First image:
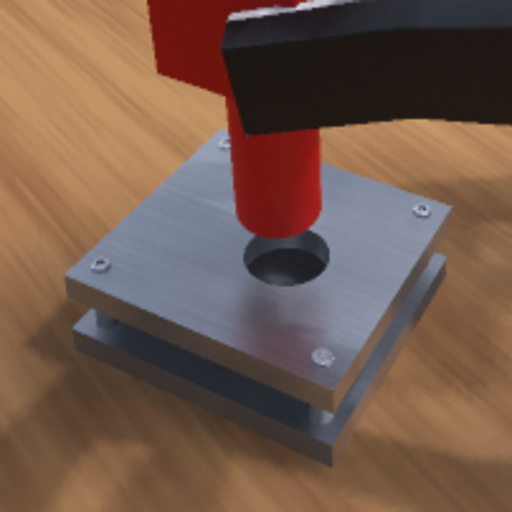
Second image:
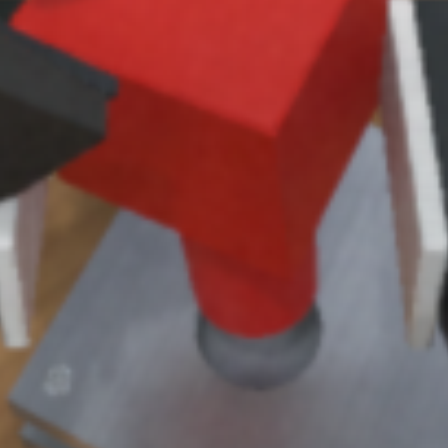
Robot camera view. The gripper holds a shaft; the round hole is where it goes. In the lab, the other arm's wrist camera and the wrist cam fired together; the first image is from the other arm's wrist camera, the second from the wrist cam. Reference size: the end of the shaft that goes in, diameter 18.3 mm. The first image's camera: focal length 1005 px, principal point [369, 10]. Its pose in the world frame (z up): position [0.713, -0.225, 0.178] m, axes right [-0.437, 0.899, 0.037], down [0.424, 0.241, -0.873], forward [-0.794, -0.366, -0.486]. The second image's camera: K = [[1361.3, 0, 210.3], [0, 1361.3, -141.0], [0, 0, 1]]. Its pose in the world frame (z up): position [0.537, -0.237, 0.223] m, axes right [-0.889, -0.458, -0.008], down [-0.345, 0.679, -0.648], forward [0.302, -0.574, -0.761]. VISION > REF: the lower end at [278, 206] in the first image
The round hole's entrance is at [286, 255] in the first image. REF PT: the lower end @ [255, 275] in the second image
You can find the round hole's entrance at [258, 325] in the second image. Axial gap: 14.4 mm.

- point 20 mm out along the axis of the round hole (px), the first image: [286, 183]
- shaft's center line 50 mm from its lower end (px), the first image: [267, 13]
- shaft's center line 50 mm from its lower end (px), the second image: [224, 83]
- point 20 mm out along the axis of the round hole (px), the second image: [261, 269]
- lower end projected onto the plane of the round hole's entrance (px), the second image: [253, 314]
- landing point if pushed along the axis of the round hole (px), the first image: [279, 257]
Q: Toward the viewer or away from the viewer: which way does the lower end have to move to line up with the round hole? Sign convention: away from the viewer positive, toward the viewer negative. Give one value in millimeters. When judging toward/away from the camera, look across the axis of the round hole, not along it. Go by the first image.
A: +1
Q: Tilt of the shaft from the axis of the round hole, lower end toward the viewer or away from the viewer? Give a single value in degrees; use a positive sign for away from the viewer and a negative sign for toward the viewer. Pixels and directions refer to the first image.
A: +5
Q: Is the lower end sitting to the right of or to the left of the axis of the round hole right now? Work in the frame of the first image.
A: left
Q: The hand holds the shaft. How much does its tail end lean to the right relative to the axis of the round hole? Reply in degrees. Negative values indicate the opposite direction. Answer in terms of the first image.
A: -2
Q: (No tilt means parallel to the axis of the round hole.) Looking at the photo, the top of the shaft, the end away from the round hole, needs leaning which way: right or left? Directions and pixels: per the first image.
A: right
